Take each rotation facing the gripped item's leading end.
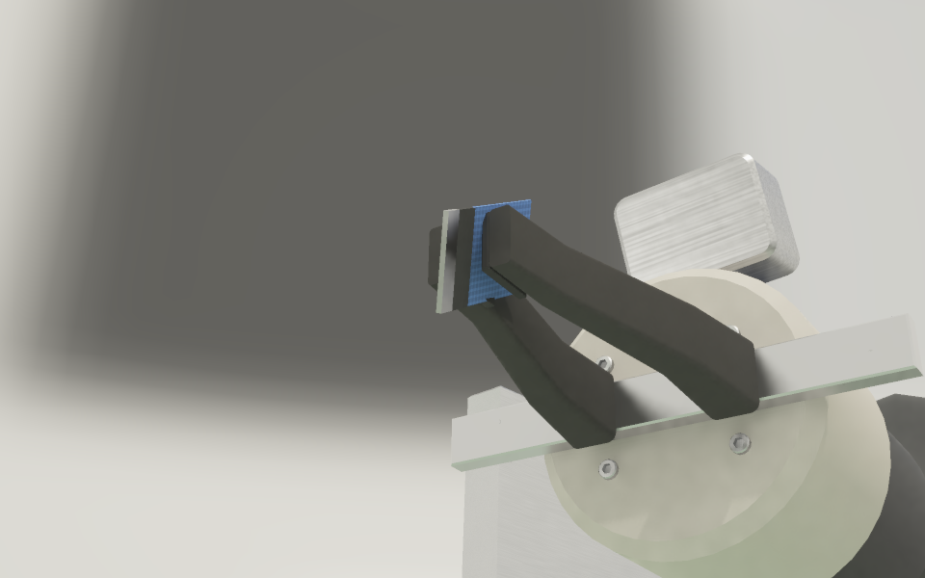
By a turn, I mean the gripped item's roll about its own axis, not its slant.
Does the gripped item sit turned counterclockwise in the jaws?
no
